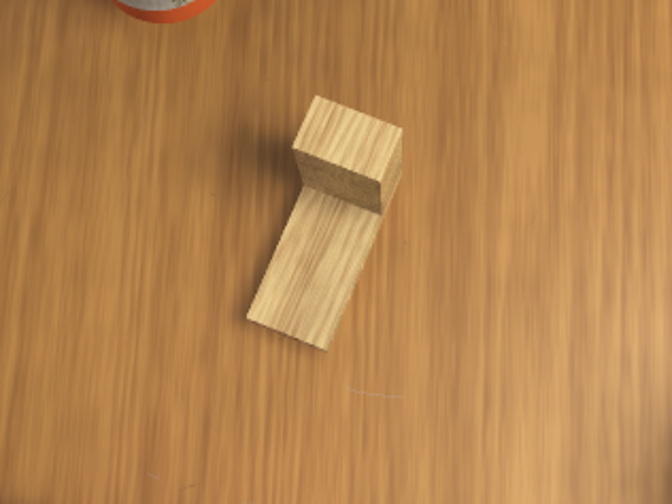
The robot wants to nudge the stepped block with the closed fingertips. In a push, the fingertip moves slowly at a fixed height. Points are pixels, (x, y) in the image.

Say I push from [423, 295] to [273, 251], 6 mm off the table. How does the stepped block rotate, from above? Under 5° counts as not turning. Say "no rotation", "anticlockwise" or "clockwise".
clockwise
